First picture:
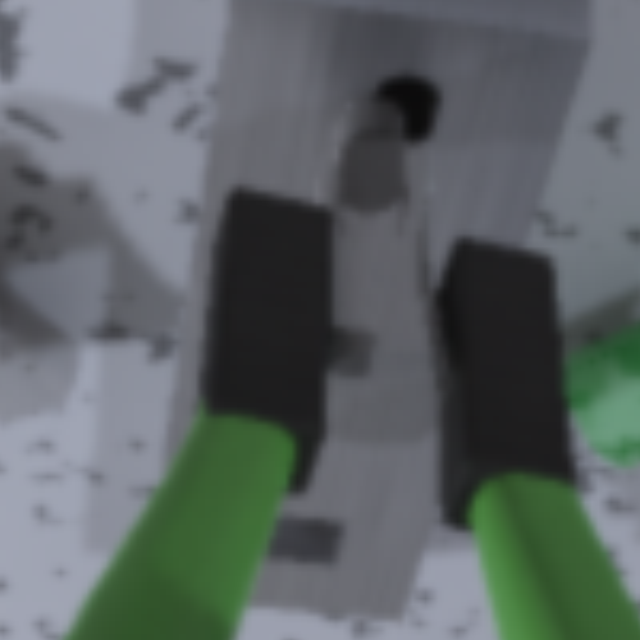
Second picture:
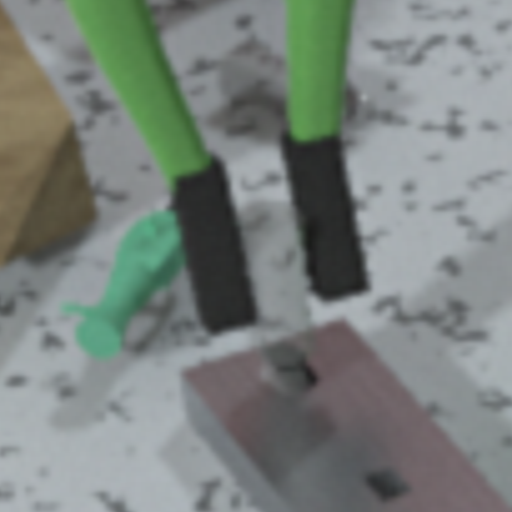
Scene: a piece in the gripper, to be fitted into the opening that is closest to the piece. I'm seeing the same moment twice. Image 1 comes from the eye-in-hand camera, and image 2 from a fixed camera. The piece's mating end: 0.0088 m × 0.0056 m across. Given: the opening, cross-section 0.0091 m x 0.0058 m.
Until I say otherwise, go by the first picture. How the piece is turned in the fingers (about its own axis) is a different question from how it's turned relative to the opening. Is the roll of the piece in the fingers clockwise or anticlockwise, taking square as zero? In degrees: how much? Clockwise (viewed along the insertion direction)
8 degrees anticlockwise
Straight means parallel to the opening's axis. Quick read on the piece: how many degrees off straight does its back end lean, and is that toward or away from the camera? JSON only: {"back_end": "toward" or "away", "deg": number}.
{"back_end": "toward", "deg": 5}
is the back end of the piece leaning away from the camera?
no
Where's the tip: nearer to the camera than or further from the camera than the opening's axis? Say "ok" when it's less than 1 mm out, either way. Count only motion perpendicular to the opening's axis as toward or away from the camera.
further
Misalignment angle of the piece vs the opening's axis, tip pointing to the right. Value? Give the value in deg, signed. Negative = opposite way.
-4
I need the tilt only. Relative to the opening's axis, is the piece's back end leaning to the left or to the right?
right
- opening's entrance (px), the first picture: x=403, y=111
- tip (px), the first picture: x=368, y=134
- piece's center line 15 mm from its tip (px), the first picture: x=376, y=259
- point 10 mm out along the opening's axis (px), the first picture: x=401, y=200
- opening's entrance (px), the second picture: x=296, y=375
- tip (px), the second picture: x=286, y=382
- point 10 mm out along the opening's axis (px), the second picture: x=290, y=324
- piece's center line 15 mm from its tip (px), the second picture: x=279, y=300
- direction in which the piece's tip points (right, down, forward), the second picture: [0.02, 0.83, 0.56]
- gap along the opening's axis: 1.0 mm
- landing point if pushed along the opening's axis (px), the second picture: x=287, y=387
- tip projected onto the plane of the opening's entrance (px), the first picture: x=368, y=126
